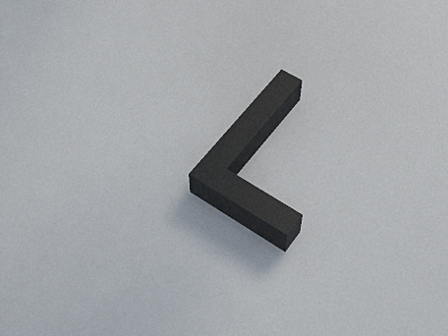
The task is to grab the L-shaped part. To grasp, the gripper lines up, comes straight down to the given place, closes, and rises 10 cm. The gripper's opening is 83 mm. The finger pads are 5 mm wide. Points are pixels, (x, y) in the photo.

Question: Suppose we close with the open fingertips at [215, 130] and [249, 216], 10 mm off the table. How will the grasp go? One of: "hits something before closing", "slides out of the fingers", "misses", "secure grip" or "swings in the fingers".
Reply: hits something before closing
